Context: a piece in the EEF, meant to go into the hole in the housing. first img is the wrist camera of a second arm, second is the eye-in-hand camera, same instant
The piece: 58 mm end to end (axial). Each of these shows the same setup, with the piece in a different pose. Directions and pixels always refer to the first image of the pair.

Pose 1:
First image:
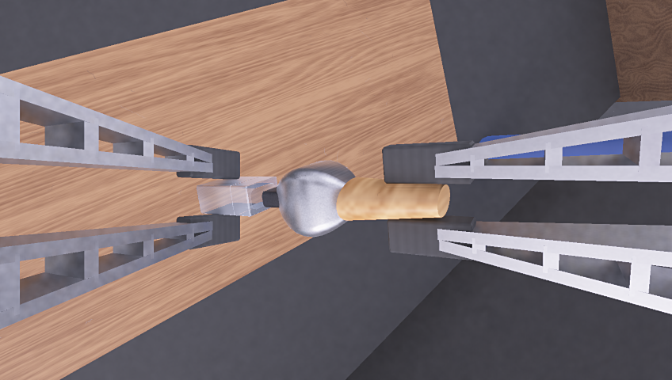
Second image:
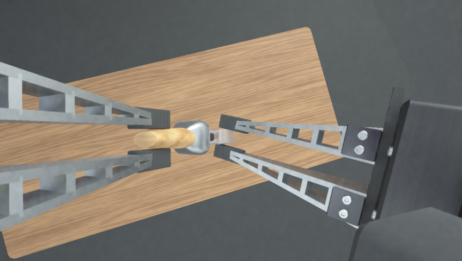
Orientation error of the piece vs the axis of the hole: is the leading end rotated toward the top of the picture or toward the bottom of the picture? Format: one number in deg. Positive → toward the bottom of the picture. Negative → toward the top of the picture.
0
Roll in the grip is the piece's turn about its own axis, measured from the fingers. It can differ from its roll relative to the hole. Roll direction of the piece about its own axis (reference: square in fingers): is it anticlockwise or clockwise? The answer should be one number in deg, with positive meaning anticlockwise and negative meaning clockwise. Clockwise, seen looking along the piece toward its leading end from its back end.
0
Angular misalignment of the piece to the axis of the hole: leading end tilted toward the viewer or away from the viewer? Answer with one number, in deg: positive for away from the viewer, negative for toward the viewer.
0
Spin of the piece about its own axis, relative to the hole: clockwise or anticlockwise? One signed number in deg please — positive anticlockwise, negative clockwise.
0
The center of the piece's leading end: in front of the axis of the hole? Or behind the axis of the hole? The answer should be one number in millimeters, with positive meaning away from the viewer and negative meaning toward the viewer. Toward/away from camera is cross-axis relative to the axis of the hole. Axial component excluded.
0
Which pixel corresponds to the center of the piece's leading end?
(273, 195)
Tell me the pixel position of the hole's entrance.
(264, 195)
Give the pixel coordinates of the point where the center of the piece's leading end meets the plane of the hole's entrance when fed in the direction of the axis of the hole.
(264, 195)

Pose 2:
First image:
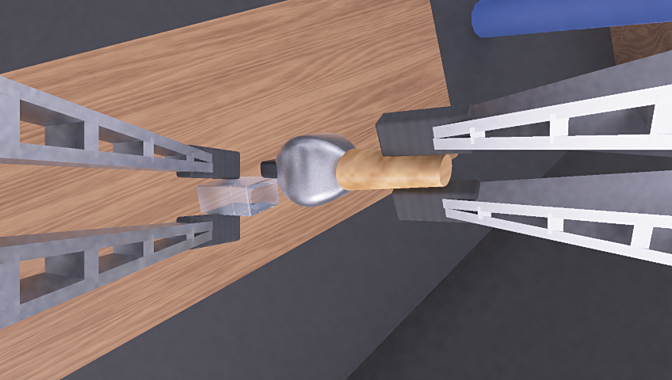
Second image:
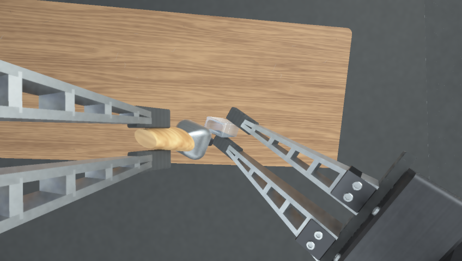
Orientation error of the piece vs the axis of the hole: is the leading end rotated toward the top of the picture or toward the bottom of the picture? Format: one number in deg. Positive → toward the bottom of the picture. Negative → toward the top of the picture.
-2
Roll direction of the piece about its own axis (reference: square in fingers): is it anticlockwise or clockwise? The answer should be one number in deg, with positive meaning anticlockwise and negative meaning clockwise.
-23
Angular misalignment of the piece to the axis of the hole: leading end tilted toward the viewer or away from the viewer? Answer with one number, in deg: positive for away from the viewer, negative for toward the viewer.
0
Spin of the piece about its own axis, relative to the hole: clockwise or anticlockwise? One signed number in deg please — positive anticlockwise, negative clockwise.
-2
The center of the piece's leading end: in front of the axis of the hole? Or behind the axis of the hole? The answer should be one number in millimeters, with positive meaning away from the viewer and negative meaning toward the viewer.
-2
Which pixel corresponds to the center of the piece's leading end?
(271, 167)
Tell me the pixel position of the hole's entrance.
(264, 195)
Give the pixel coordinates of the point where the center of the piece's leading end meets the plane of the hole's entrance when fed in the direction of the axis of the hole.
(260, 167)

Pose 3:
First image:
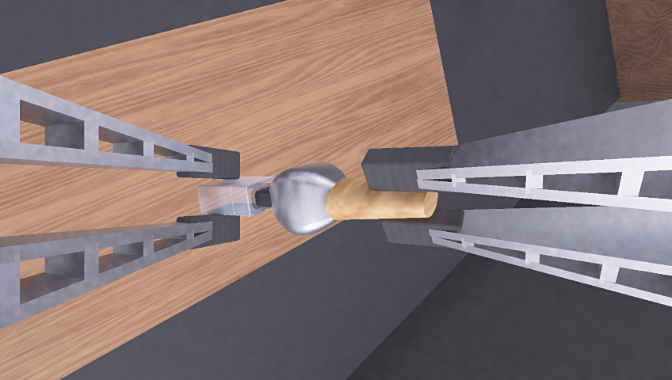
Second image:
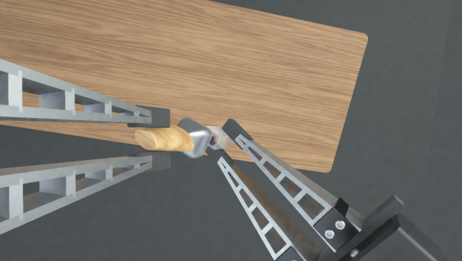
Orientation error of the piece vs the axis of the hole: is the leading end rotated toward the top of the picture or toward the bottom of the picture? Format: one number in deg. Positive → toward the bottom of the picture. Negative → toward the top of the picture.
0
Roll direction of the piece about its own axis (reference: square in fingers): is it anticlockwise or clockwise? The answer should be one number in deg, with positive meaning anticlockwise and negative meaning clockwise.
-29
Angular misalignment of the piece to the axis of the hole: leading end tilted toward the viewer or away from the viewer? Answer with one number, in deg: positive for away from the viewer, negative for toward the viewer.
0
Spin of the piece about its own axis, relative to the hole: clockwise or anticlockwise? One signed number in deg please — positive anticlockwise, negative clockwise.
0
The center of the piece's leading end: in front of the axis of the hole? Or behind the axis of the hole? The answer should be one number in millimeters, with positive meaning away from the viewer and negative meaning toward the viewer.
+1
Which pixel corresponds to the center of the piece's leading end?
(266, 195)
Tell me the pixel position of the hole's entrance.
(264, 195)
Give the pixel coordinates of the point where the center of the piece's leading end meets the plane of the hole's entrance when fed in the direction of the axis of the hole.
(265, 195)
